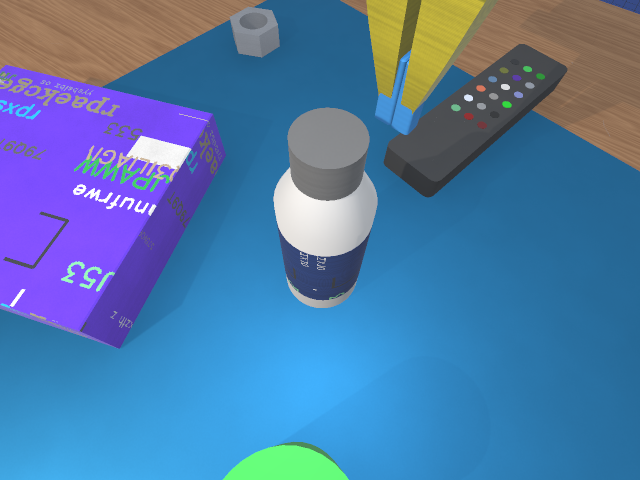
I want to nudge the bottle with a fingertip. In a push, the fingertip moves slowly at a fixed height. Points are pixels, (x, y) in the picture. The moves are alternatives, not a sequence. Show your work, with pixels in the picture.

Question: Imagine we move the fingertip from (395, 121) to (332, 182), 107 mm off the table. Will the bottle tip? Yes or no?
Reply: Center of mass: (323, 233)
The push is 107 mm up, and the edge of the base is 22 mm past the center of mass.
Tipping takes table friction over about 0.2, and most tables have more.
Answer: Yes

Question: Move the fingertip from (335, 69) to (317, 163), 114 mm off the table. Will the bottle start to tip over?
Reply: Center of mass: (323, 233)
The push is 114 mm up, and the edge of the base is 22 mm past the center of mass.
Tipping takes table friction over about 0.2, and most tables have more.
Answer: Yes.
